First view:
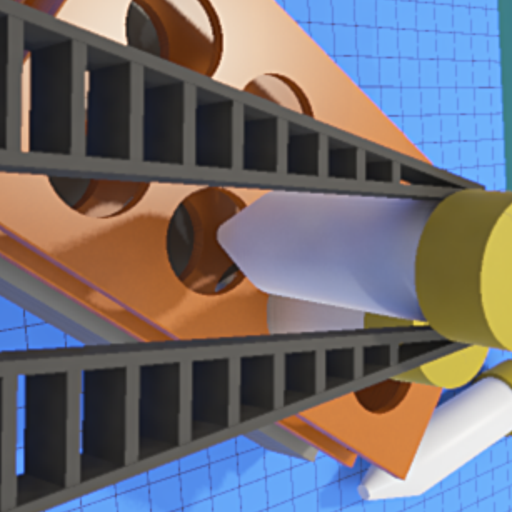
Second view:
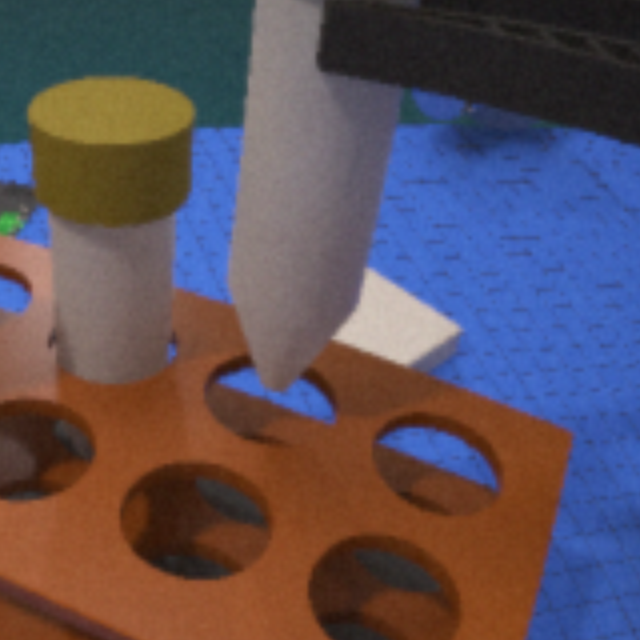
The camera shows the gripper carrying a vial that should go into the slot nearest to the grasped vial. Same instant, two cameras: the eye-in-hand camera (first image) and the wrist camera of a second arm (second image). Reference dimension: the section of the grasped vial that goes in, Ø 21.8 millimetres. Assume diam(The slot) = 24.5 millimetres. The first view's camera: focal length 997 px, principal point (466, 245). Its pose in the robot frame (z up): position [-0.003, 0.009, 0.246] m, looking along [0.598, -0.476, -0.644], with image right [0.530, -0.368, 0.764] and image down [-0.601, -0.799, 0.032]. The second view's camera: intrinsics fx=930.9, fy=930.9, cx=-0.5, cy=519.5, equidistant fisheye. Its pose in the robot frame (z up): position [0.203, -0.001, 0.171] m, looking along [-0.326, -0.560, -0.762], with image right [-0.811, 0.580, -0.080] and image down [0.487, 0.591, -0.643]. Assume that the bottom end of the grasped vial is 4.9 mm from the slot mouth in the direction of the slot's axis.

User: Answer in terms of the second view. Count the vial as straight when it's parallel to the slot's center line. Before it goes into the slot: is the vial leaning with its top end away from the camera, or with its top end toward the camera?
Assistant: away

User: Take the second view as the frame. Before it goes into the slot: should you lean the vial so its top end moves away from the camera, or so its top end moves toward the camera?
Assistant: toward

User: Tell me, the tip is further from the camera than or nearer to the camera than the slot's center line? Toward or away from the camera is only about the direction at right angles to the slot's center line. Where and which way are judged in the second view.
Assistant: nearer

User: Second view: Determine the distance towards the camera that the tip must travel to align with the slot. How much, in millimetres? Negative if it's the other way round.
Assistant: -1.5
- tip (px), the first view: (227, 234)
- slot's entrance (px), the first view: (213, 241)
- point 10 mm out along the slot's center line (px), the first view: (241, 242)
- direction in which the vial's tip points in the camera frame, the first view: [-0.73, -0.08, 0.67]
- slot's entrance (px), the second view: (271, 397)
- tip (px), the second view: (275, 382)
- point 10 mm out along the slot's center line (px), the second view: (278, 353)
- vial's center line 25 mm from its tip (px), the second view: (298, 259)
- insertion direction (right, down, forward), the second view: [0.08, 0.64, 0.76]
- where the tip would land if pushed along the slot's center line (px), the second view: (271, 402)
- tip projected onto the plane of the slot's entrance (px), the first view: (214, 234)
